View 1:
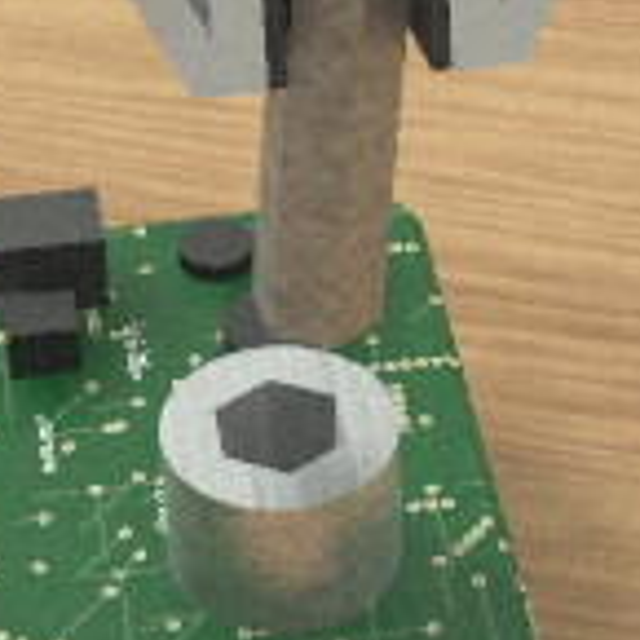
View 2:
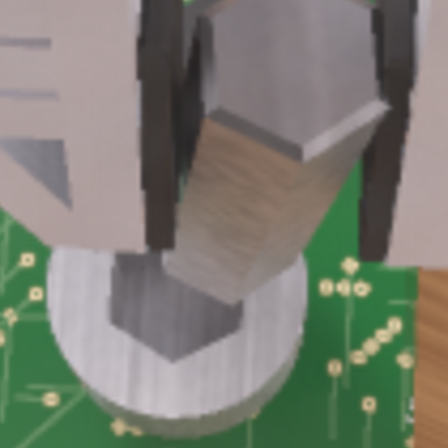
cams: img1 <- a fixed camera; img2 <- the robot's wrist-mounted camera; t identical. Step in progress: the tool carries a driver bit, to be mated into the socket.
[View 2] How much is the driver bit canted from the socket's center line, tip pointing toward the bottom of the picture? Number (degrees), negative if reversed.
-0.8
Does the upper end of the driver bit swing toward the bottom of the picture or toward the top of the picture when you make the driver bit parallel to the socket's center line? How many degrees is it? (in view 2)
0.8° up
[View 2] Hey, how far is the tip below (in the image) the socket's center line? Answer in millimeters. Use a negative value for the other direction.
-2
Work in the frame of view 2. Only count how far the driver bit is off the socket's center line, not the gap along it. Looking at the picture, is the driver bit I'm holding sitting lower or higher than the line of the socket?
higher
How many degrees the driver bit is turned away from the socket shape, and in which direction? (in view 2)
7.2° counterclockwise
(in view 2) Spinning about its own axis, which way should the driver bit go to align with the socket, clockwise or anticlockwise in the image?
It should go clockwise.
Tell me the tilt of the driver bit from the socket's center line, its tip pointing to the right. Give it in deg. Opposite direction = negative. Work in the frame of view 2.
-4.7
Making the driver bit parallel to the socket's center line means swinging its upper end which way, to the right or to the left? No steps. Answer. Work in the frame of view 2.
left
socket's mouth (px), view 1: (279,426)
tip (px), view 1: (315,312)
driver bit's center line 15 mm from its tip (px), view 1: (329,135)
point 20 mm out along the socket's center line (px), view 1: (269,196)
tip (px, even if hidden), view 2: (225,233)
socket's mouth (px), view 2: (177,287)
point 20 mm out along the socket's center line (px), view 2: (165,221)
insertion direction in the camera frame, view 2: [0.00, 0.27, 0.96]
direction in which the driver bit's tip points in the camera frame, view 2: [-0.08, 0.26, 0.96]
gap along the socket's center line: 8 mm
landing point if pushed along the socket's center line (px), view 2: (227,259)
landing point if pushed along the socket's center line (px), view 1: (318,401)
